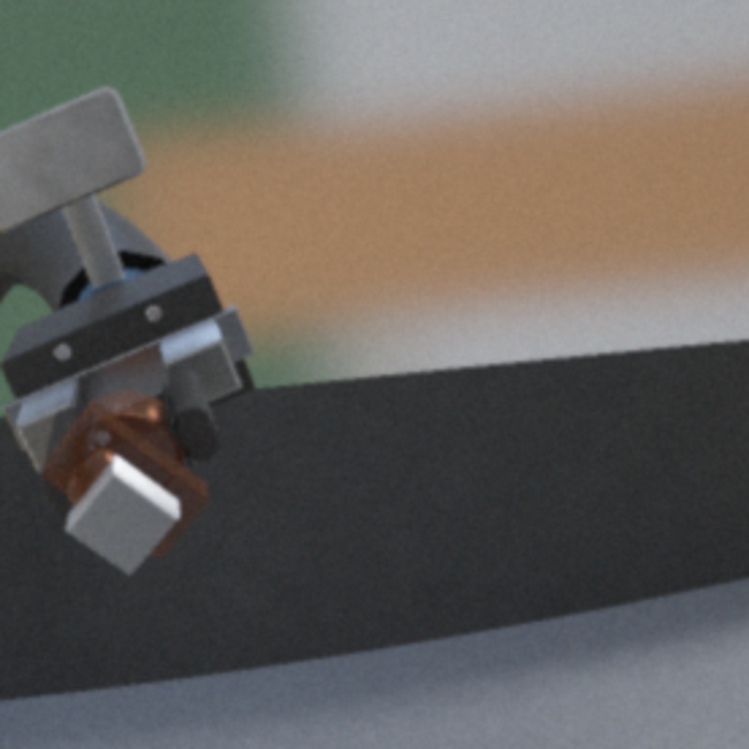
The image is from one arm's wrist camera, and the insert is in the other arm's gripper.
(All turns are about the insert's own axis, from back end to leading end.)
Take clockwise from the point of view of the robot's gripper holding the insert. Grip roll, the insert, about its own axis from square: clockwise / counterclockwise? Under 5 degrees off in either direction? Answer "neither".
clockwise
